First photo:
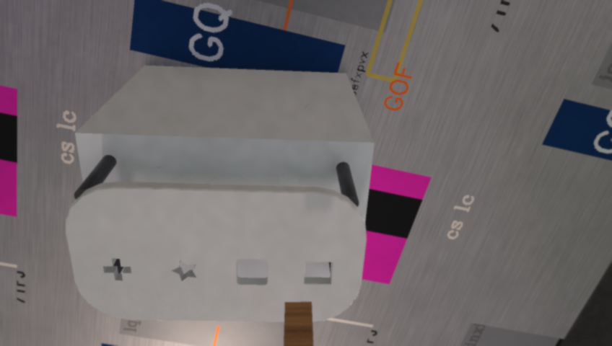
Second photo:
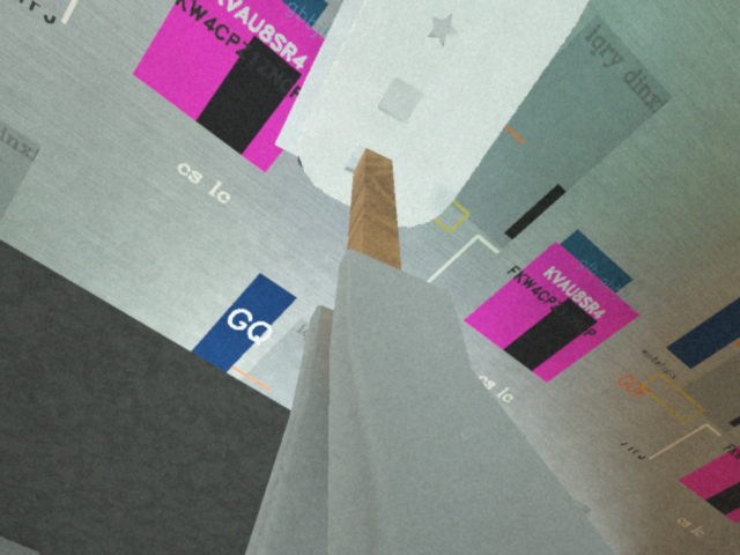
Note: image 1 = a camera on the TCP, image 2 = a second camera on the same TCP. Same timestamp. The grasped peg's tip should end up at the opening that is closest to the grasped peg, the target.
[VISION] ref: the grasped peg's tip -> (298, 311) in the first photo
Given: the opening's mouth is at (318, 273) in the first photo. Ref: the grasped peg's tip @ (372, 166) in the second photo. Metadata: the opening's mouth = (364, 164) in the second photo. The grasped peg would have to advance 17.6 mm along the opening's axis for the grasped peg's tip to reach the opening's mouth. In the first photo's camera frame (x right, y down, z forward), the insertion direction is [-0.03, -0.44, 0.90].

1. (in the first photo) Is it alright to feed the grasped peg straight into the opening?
No. Roll the grasped peg 3 degrees clockwise, as seen from its tail end. Shift the grasped peg 6.8 mm right. Then slide it straight in.
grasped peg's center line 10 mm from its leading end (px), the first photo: (298, 335)
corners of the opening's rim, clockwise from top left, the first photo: (305, 262), (332, 262), (330, 284), (304, 284)
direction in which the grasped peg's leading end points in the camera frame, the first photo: [-0.02, -0.43, 0.90]
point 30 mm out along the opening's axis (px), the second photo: (361, 207)
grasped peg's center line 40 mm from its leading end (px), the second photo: (372, 234)
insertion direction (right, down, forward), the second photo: [0.02, -0.53, 0.85]
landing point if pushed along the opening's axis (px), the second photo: (373, 144)
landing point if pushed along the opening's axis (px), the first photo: (297, 274)

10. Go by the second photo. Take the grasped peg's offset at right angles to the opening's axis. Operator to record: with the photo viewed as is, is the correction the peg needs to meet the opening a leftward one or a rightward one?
Leftward

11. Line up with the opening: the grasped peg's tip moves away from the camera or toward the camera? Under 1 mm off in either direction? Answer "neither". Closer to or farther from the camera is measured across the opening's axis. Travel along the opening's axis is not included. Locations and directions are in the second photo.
away

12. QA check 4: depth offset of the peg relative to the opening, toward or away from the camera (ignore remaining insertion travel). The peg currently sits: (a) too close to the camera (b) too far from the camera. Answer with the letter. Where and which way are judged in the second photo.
a
